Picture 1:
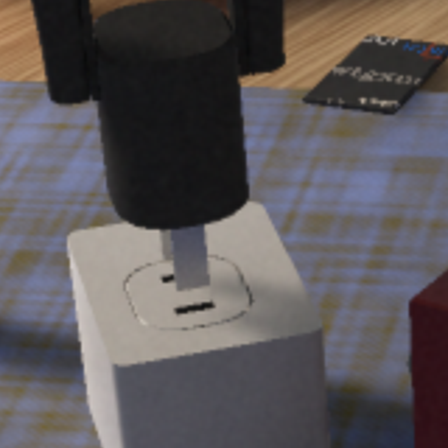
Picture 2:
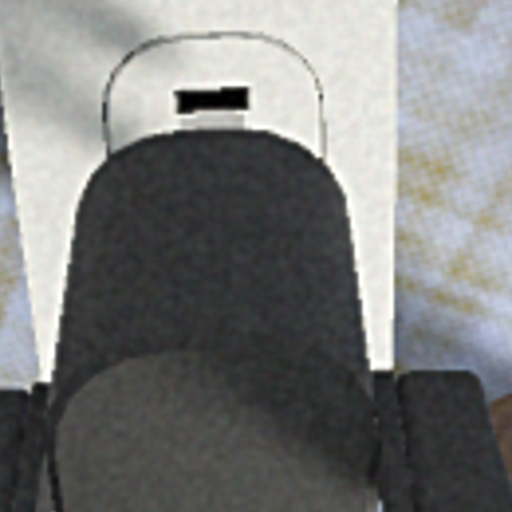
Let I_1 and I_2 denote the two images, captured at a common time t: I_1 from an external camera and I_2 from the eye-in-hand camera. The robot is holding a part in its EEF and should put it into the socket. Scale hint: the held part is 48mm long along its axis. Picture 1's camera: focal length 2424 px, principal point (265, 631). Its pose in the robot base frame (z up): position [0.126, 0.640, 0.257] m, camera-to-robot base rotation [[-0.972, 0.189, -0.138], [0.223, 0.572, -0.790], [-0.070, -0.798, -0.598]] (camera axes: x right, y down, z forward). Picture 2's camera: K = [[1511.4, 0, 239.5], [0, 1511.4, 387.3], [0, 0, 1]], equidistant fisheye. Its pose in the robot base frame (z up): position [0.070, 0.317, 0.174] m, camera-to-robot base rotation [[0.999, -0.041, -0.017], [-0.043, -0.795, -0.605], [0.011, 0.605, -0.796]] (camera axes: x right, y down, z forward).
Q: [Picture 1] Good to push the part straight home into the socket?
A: Yes. It's lined up and straight, so guide it straight in.
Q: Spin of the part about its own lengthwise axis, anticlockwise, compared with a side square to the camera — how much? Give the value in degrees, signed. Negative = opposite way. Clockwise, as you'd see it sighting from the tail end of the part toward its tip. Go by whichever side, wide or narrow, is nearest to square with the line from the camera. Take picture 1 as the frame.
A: 9
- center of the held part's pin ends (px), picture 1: (186, 272)
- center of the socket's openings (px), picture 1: (188, 292)
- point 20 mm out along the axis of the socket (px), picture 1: (178, 194)
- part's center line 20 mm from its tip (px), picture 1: (176, 173)
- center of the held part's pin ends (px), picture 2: (215, 176)
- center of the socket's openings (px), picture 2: (215, 155)
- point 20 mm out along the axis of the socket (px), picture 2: (215, 261)
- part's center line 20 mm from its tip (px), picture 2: (214, 287)
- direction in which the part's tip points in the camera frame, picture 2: [-0.01, -0.61, 0.79]
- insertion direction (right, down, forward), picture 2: [-0.01, -0.61, 0.80]
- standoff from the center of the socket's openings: 4.1 mm
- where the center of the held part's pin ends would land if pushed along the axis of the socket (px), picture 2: (215, 156)
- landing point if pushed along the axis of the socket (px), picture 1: (188, 291)
